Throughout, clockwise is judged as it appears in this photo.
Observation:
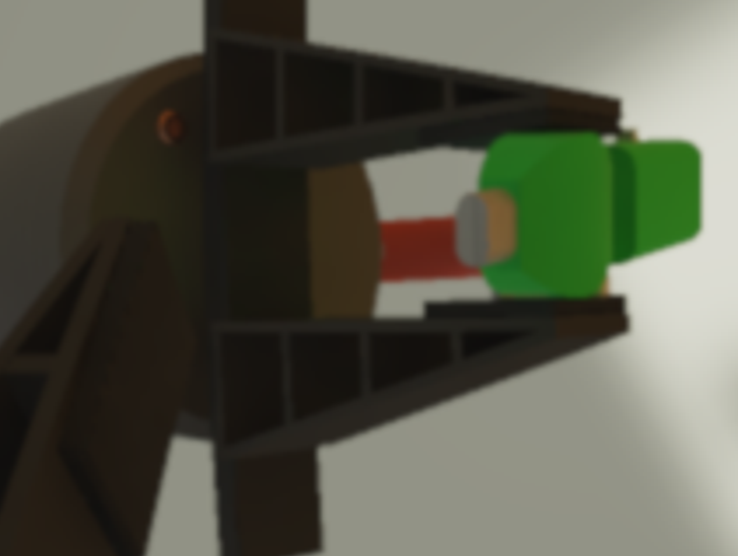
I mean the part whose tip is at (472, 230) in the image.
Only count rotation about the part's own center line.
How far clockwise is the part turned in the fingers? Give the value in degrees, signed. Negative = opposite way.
5
